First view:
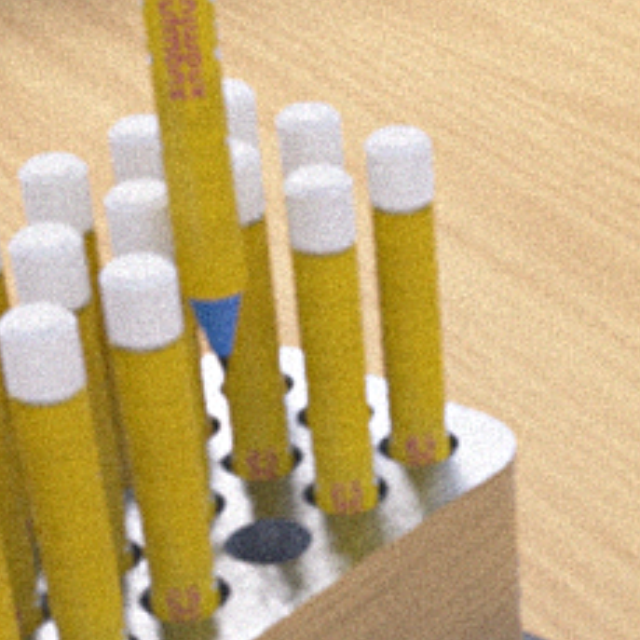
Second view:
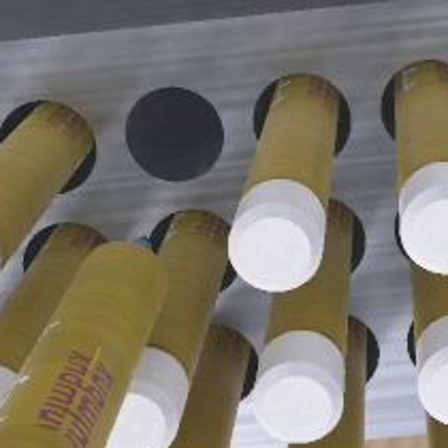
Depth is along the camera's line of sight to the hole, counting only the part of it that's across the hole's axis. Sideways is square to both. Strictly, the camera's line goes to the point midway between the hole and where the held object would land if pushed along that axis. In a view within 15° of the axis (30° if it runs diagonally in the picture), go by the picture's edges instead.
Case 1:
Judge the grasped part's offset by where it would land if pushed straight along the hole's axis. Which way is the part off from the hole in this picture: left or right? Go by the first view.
left

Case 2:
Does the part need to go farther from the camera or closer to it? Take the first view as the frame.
Closer to the camera, by 4.1 mm.

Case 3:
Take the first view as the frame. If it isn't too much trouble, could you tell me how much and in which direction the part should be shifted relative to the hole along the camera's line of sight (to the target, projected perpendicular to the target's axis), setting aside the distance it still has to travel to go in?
4.1 mm toward the camera
